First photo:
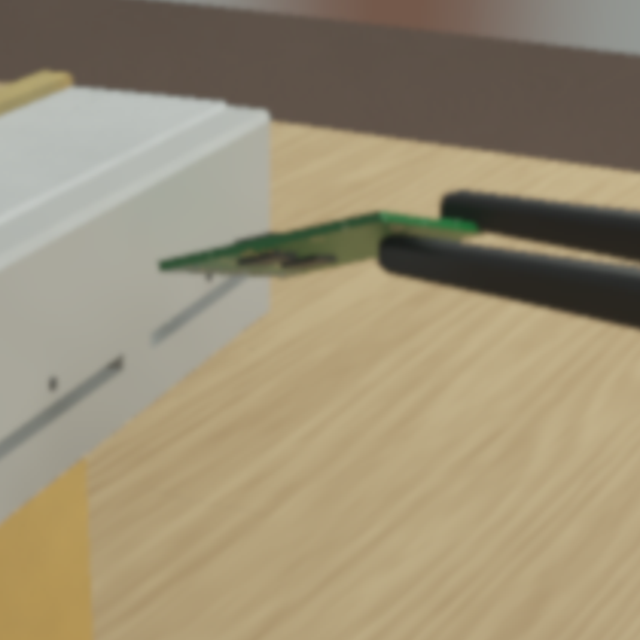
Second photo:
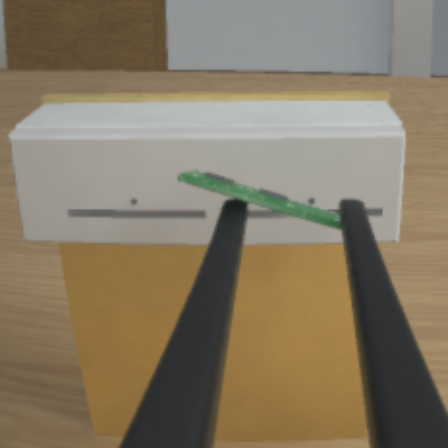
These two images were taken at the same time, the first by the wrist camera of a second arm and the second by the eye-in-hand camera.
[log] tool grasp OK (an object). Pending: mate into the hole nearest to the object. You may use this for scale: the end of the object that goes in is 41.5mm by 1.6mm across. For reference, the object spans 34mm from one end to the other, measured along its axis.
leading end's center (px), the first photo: (225, 270)
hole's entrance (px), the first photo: (208, 299)
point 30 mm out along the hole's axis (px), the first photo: (389, 324)
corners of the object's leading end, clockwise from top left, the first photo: (156, 260), (283, 268), (285, 278), (158, 272)
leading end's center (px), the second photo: (266, 194)
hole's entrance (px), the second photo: (311, 213)
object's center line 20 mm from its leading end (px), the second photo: (266, 200)
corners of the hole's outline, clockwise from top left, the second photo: (238, 210), (382, 208), (382, 216), (238, 218)
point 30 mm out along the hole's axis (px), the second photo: (319, 262)
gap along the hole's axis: 8 mm
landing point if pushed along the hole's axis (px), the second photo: (266, 183)
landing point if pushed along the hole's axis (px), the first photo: (173, 263)

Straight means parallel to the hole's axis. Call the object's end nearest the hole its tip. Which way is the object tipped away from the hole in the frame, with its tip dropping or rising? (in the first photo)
dropping

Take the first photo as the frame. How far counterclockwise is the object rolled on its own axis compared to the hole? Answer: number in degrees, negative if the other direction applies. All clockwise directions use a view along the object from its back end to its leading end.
-18

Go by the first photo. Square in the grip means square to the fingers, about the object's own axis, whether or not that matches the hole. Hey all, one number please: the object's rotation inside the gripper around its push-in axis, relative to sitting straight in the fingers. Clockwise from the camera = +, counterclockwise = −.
17°

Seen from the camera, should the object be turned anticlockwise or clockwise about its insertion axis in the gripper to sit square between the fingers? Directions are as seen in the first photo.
Anticlockwise

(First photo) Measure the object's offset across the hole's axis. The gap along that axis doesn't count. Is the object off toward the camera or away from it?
toward

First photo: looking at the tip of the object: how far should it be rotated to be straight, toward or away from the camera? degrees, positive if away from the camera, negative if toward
-6°

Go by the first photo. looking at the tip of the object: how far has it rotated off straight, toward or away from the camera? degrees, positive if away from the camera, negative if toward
+6°
